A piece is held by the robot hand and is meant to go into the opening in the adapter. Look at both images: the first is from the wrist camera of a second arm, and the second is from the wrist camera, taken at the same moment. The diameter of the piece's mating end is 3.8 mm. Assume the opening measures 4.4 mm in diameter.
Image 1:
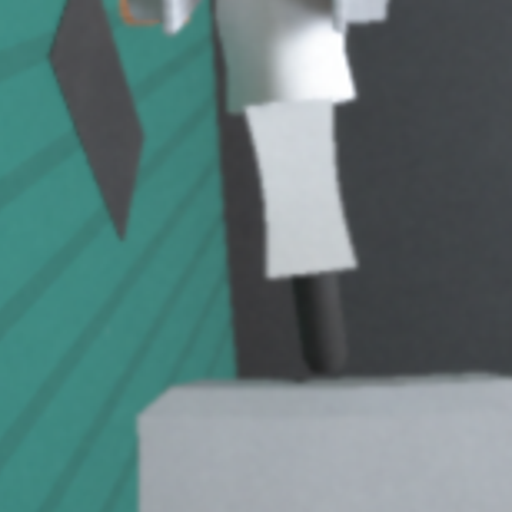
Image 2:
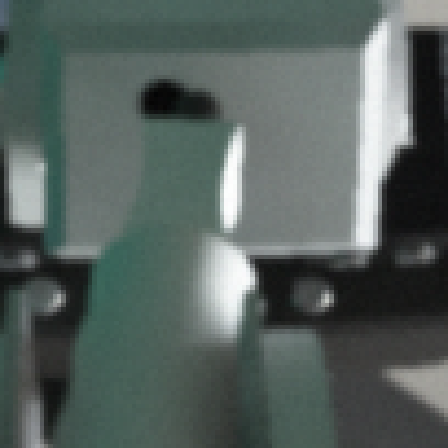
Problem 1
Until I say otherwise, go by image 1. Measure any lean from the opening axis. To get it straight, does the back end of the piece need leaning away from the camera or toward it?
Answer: Away from the camera
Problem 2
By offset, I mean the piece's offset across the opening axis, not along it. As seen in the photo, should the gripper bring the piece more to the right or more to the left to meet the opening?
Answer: It should bring it more to the left.
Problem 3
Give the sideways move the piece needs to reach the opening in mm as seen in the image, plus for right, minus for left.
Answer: -2.9 mm
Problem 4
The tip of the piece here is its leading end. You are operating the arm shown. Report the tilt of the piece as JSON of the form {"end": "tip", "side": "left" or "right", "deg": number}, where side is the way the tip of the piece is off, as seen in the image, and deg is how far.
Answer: {"end": "tip", "side": "right", "deg": 7}
